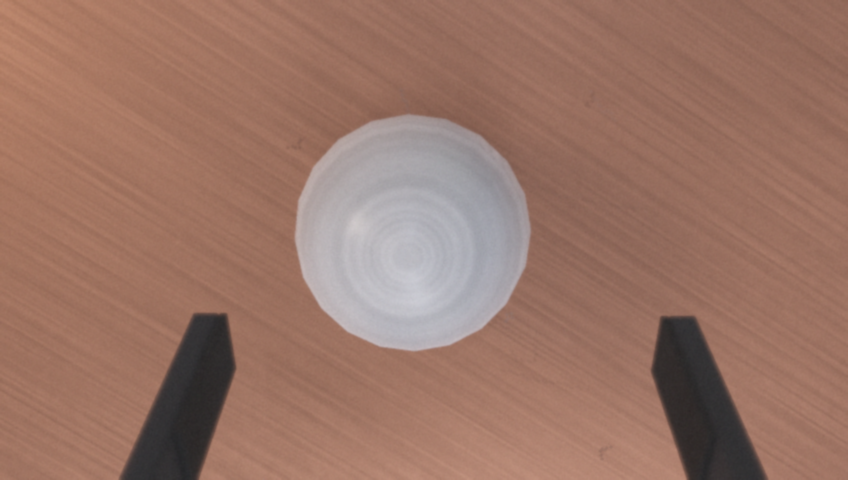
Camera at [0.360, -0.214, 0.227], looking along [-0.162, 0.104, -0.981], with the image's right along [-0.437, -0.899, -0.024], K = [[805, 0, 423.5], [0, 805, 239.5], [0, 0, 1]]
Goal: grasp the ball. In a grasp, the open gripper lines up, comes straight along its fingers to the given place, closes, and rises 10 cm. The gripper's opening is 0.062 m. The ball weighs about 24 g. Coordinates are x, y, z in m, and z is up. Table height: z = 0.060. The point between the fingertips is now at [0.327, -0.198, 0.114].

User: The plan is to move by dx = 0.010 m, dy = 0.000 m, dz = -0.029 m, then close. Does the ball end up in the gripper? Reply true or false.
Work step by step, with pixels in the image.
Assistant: Open fingertips: [246, 241] and [590, 242]
Their height above the table: 0.025 m
Way in: clear.
The fingers overlap it by 0.018 m from their tips.
Width at the pads: 0.041 m
Once gripped, the pads press on it about 10° from head-on.
Weight: about 24 g
Center of mass: [412, 232]
The pads can hold that.
Answer: true
